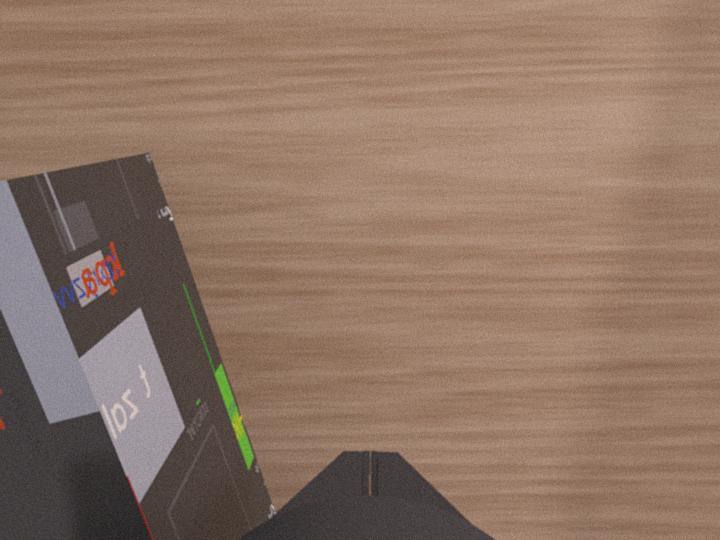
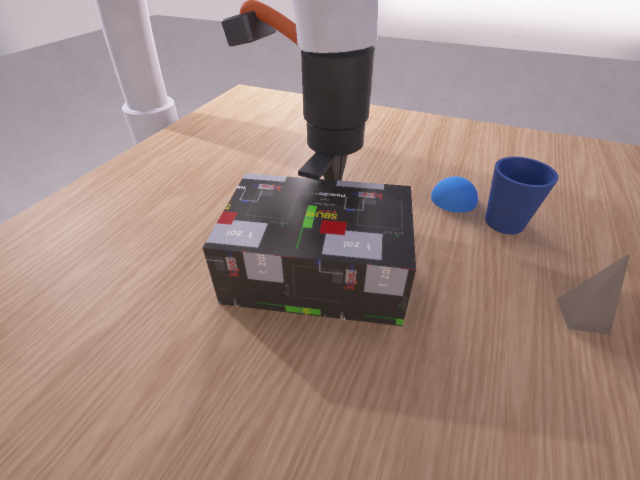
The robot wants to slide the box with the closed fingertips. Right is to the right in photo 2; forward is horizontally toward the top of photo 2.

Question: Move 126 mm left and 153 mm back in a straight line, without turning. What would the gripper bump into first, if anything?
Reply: The box
